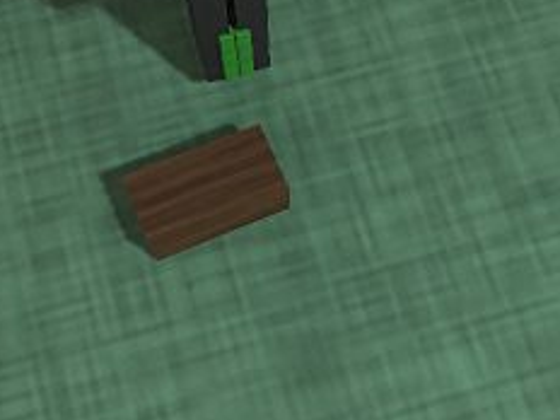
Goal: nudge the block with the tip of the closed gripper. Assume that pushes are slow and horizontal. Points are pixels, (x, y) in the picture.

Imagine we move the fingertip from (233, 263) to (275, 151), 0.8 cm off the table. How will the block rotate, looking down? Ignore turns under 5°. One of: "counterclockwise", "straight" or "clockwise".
counterclockwise

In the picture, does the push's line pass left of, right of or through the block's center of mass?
Right of it

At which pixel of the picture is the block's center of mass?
(207, 193)
